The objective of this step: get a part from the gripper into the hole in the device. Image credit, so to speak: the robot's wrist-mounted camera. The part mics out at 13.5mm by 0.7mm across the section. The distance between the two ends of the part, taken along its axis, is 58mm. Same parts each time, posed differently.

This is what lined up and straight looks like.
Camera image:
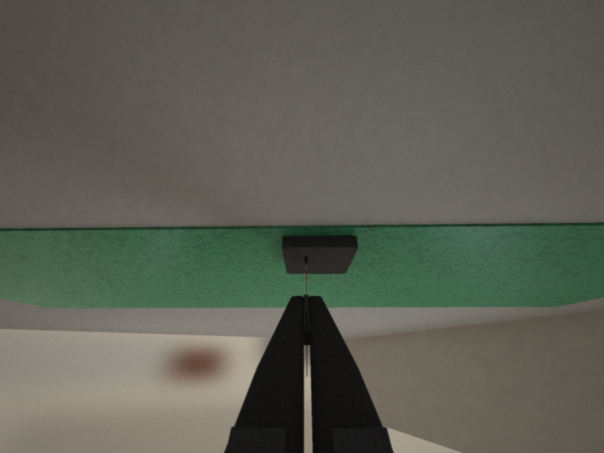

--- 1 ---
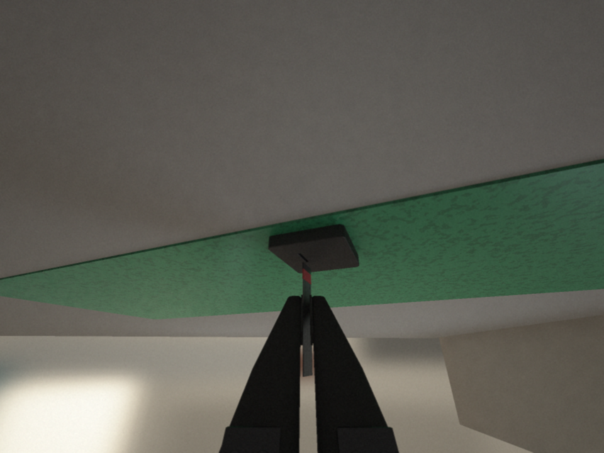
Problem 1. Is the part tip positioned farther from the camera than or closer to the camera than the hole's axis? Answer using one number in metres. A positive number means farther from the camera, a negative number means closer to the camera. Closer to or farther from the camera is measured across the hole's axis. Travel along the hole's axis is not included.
+0.0078
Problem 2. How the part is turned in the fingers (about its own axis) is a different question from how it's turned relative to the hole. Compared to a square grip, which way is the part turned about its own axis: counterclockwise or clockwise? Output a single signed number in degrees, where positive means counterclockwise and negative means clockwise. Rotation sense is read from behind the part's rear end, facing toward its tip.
+21
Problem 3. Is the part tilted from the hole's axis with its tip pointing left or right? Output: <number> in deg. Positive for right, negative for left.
0
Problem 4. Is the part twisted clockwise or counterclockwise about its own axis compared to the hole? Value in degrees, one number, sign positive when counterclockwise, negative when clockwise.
0
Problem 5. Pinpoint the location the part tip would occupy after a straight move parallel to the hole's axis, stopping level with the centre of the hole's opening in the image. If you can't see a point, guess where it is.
(306, 262)
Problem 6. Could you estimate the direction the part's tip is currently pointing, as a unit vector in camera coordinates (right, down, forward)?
[0.00, -0.88, 0.47]

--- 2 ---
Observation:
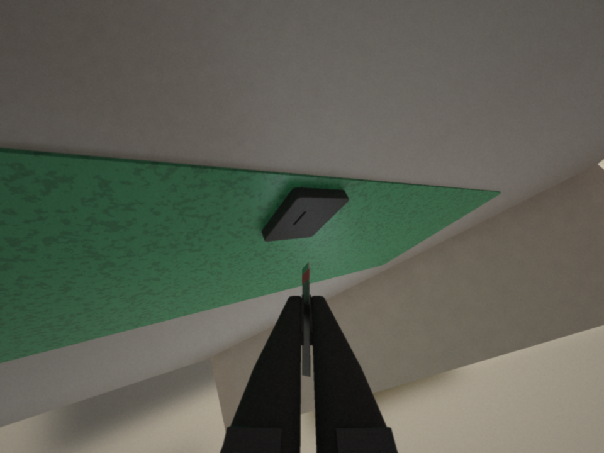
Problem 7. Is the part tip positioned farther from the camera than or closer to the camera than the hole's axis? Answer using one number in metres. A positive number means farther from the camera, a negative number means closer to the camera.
+0.0091
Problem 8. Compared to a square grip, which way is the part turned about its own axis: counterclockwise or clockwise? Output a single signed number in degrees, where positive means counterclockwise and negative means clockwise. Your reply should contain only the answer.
-16
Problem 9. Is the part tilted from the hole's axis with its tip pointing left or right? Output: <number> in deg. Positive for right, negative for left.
+21
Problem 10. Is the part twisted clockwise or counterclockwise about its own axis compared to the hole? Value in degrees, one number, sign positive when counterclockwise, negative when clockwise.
+16
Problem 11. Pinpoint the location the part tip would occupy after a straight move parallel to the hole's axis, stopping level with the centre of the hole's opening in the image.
(290, 228)
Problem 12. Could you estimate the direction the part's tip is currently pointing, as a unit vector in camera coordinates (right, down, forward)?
[0.00, -0.88, 0.47]

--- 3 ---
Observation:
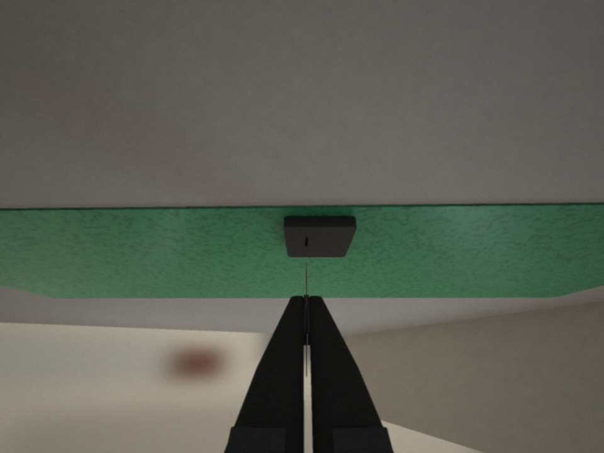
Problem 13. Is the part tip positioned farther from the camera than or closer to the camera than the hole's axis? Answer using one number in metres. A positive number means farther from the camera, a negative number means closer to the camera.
+0.0002
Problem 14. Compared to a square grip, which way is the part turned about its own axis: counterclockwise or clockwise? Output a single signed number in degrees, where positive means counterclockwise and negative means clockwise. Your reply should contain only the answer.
0
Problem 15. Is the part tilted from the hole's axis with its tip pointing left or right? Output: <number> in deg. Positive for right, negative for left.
0
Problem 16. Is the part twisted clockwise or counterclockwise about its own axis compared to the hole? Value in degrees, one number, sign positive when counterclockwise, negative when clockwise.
0
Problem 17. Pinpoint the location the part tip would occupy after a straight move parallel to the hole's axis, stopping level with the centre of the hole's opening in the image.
(306, 242)
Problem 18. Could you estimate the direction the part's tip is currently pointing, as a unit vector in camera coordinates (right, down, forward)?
[0.01, -0.88, 0.47]
